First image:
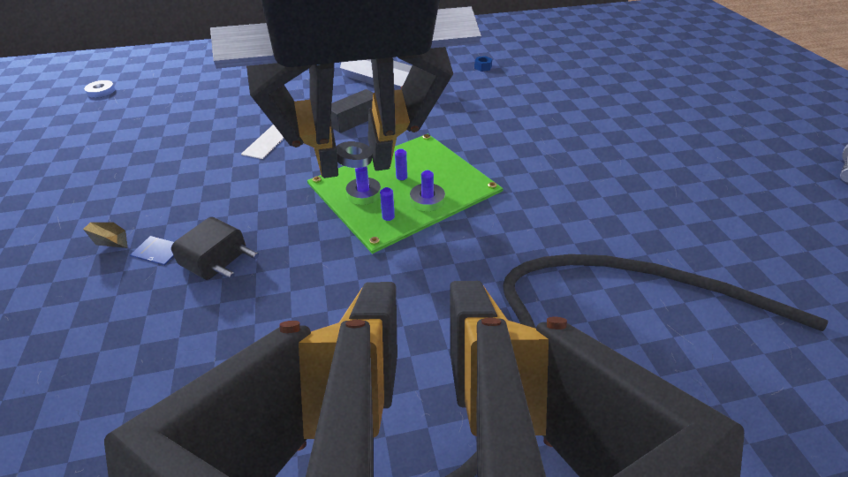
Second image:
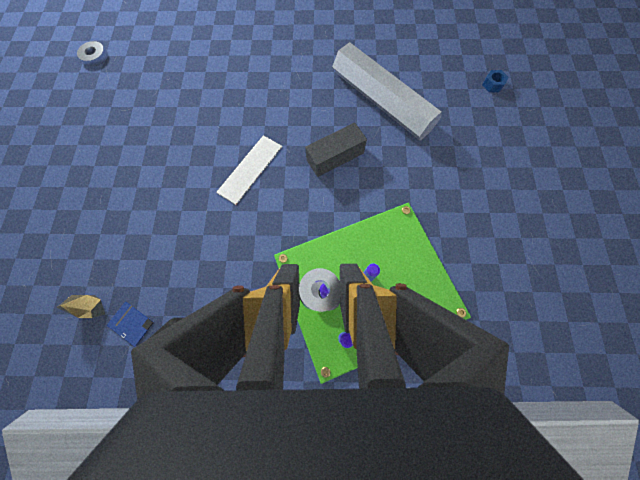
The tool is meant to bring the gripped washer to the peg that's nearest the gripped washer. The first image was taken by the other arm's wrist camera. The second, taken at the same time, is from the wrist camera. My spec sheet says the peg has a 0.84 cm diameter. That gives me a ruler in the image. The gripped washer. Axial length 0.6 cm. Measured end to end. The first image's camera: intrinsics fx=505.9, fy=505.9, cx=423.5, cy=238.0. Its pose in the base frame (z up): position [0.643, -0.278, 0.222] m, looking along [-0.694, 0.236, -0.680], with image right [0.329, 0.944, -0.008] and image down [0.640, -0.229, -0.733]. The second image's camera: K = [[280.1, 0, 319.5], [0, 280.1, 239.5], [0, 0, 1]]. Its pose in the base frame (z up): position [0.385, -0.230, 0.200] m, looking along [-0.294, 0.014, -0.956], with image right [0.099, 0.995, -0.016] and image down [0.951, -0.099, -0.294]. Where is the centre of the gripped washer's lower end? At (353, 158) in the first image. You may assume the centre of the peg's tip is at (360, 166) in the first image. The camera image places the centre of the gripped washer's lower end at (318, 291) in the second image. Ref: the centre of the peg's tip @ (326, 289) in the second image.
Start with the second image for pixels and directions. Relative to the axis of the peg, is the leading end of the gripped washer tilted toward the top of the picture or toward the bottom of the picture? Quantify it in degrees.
Down, 2 deg
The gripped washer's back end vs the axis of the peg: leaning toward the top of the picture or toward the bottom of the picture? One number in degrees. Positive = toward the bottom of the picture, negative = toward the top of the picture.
-2
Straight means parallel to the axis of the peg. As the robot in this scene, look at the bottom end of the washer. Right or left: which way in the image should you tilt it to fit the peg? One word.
right
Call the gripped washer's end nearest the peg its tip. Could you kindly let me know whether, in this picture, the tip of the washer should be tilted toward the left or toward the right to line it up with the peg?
The tip should be tilted toward the right.
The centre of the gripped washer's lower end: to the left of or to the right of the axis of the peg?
Left
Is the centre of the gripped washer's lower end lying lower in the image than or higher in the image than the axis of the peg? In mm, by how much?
Lower, 2.2 mm
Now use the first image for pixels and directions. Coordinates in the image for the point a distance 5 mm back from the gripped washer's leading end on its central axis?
(353, 151)
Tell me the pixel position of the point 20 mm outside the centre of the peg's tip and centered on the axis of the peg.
(358, 140)
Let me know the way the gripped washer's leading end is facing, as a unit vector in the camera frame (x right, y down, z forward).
[-0.14, 0.78, 0.61]
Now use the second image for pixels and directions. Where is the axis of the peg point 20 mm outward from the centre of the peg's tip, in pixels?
(326, 284)
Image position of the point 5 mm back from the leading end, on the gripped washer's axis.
(320, 289)
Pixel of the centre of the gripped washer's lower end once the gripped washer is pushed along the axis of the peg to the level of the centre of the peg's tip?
(319, 292)
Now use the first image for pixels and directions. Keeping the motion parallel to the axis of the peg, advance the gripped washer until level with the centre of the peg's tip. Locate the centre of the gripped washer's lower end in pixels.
(354, 169)
